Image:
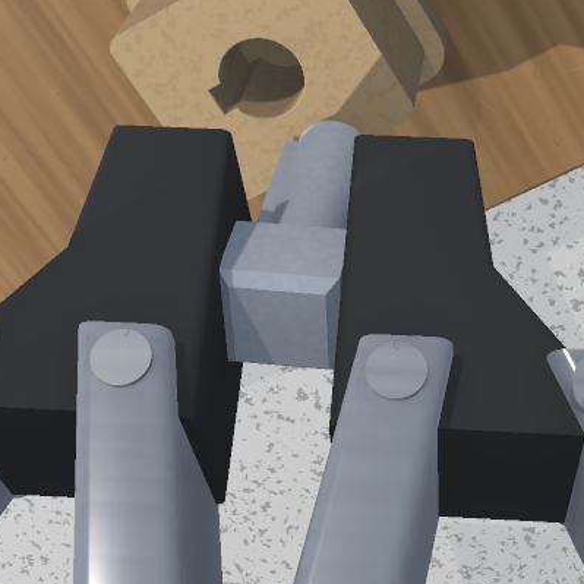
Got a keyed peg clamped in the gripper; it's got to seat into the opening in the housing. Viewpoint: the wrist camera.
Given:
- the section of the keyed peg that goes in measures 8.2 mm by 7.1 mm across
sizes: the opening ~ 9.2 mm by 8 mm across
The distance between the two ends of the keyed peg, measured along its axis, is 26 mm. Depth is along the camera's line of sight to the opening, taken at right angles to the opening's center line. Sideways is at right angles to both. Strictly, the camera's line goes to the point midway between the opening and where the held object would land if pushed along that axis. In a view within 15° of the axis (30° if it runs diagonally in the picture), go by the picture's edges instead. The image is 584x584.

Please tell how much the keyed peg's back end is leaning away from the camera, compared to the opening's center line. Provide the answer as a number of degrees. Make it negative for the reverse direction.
7

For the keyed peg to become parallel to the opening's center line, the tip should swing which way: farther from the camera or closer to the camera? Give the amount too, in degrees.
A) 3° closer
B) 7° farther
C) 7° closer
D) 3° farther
B

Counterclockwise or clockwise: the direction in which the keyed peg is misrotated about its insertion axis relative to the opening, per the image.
clockwise

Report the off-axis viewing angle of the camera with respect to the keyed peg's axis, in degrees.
35°

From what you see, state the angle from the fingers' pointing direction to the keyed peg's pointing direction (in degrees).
25°

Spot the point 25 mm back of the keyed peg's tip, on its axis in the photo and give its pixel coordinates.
(282, 318)

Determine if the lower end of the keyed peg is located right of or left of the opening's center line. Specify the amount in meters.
Right, 0.0087 m

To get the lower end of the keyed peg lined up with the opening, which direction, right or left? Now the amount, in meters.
Left, 0.0087 m

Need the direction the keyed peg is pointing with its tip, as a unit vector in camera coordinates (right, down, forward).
[0.13, -0.62, 0.77]

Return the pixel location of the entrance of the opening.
(261, 79)

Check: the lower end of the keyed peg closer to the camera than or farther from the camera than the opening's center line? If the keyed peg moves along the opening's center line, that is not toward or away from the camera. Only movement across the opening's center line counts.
Farther

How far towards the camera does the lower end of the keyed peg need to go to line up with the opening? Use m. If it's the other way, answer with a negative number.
0.0043

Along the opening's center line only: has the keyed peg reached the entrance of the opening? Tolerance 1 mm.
Yes

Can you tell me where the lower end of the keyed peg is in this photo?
(334, 152)
